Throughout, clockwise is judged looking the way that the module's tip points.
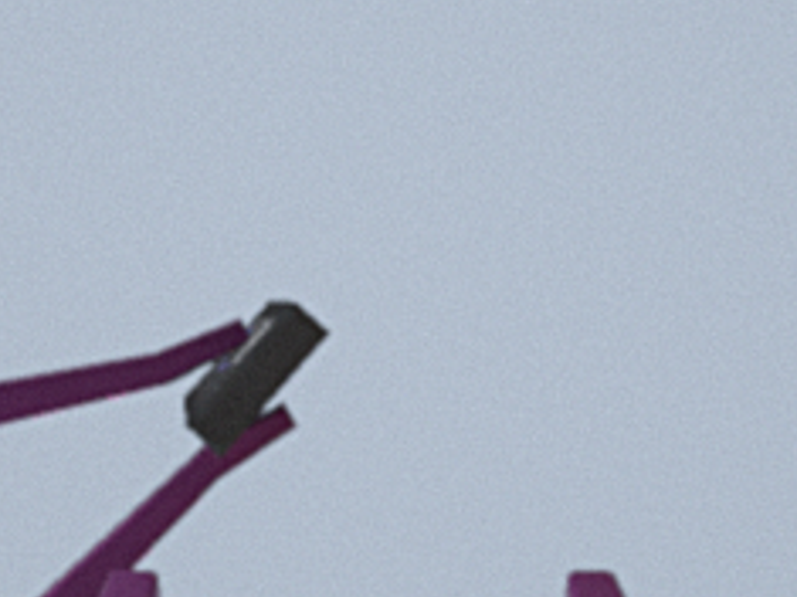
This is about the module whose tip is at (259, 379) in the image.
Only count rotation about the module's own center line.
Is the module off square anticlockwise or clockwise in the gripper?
Clockwise
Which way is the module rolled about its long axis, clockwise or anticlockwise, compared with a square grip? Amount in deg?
Clockwise, 20 degrees
